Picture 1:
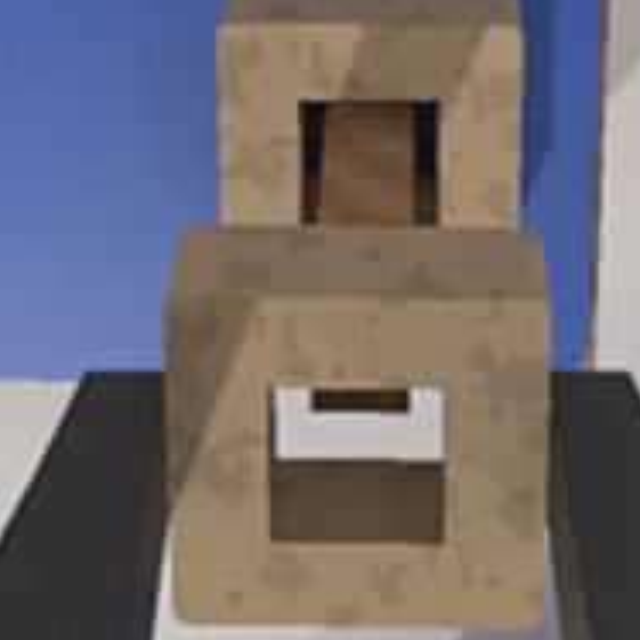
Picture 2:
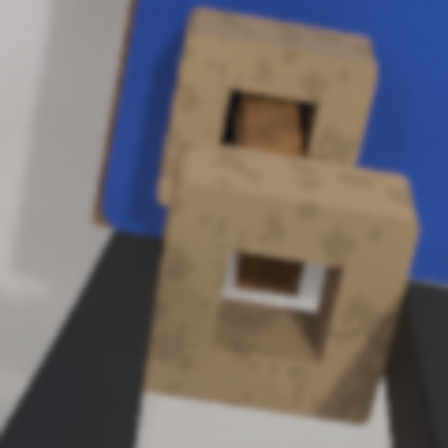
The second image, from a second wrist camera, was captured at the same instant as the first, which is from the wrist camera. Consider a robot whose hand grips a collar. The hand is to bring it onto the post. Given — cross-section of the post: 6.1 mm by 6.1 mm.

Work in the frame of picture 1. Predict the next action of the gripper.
It's lined up and straight, so push it straight on.
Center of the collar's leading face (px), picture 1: [359, 385]
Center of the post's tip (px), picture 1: [360, 368]
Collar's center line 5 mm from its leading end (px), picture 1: [358, 431]
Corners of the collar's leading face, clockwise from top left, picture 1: [177, 222], [543, 225], [534, 540], [186, 535]
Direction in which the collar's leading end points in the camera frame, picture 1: [0.02, -0.33, 0.94]
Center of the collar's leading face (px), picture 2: [274, 257]
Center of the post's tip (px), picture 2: [272, 265]
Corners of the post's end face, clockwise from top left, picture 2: [246, 231], [310, 242], [297, 297], [234, 287]
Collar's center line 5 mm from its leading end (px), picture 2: [275, 285]
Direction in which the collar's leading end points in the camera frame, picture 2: [-0.02, -0.32, 0.95]
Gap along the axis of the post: 0.2 mm
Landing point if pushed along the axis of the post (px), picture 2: [274, 256]
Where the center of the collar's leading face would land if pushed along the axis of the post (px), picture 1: [359, 383]
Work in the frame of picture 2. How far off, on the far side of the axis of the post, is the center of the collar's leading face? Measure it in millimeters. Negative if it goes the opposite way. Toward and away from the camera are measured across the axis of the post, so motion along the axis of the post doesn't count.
-1.0
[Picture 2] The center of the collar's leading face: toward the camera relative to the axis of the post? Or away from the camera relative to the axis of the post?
Toward
